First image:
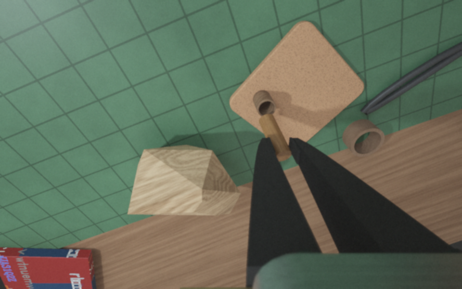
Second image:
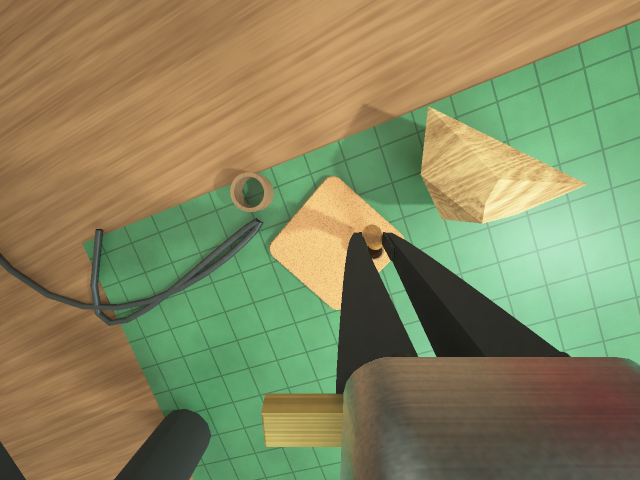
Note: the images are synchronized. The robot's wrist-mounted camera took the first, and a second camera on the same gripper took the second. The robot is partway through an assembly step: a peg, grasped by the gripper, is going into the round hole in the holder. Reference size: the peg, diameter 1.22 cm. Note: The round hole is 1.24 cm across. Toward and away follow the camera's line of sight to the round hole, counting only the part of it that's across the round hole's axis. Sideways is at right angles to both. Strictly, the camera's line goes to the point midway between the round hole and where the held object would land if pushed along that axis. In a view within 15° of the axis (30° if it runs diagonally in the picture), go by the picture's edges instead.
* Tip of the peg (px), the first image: (266, 119)
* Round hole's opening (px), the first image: (266, 108)
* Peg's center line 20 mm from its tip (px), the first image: (275, 139)
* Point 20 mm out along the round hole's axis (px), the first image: (273, 121)
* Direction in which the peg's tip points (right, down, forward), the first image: [-0.25, -0.77, 0.59]
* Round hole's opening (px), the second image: (374, 250)
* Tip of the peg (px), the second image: (375, 241)
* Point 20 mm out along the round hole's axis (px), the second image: (376, 256)
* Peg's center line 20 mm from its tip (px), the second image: (373, 237)
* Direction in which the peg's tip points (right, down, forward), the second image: [0.25, 0.14, 0.96]
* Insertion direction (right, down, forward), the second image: [0.11, -0.16, 0.98]
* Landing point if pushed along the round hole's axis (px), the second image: (375, 241)
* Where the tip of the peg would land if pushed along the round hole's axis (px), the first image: (265, 117)
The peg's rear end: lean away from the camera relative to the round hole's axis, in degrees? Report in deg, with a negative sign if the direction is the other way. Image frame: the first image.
20
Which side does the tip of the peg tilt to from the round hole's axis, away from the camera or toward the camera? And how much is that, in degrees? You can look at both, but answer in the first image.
20 degrees toward
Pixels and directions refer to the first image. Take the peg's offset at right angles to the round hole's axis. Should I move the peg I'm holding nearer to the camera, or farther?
I should move it nearer.
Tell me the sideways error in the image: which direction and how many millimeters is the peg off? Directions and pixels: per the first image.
Left, 3.8 mm
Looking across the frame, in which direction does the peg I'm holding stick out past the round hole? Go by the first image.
To the left.
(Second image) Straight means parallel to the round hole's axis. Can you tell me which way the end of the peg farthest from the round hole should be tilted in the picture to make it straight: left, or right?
Right
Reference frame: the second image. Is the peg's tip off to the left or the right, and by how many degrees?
The right, 9°
